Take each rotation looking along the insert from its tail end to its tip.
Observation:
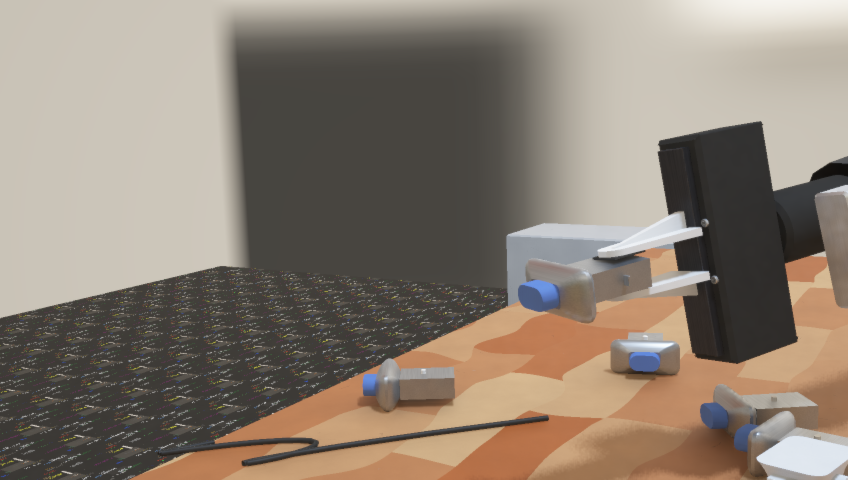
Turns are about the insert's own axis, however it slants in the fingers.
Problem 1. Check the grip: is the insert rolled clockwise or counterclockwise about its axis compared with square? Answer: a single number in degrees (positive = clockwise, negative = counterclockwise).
-7.3
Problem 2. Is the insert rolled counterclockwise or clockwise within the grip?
Counterclockwise
